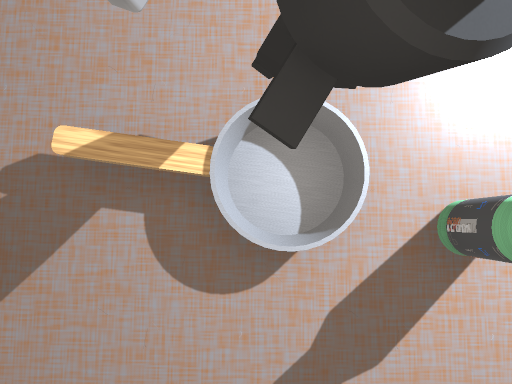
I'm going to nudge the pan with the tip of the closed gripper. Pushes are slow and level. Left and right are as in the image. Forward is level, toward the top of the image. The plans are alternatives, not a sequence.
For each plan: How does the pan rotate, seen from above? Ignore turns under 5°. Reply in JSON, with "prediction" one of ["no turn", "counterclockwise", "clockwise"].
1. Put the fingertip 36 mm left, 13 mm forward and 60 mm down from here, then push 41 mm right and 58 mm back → {"prediction": "clockwise"}
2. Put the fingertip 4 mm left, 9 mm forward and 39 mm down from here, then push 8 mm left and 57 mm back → {"prediction": "counterclockwise"}
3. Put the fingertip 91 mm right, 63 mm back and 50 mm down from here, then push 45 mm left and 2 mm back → {"prediction": "no turn"}
